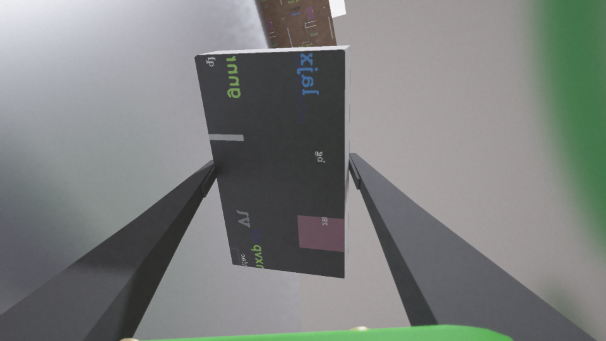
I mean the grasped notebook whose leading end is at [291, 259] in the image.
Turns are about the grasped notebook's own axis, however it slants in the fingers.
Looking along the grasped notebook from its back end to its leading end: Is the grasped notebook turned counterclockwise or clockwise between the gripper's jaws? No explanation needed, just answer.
Clockwise
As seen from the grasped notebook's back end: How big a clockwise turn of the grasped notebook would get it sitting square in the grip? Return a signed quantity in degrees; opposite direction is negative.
-14
